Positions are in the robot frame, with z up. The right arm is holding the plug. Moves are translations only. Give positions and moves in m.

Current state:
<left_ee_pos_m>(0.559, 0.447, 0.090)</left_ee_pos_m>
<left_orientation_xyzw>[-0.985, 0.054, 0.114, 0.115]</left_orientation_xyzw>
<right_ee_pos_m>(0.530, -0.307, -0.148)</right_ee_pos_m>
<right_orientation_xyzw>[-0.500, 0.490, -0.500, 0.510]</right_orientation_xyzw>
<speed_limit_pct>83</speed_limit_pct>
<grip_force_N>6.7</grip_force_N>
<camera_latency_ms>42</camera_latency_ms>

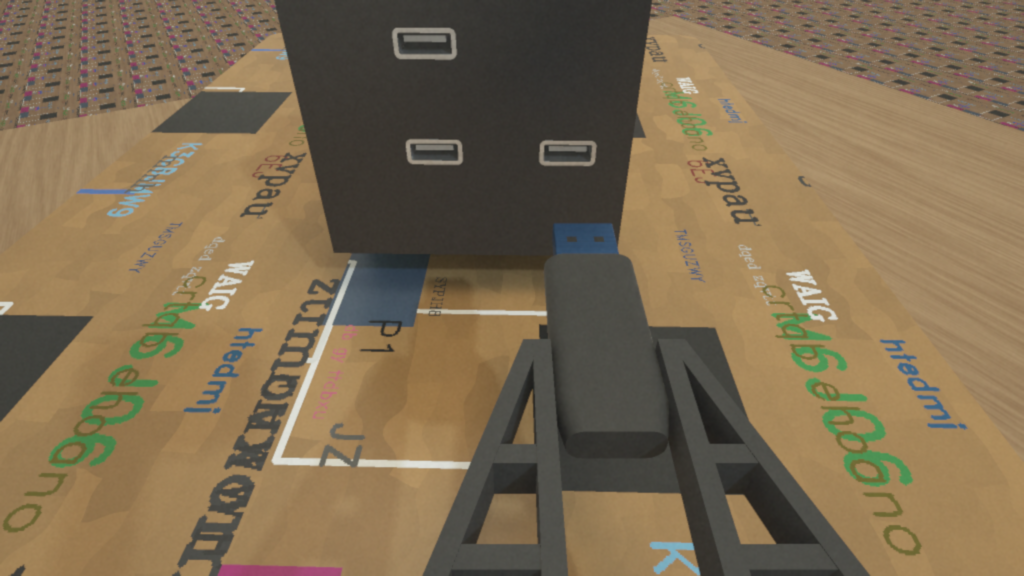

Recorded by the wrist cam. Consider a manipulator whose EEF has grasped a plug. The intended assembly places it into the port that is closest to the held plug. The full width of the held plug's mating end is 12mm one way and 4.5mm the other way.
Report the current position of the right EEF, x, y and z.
(0.530, -0.307, -0.148)
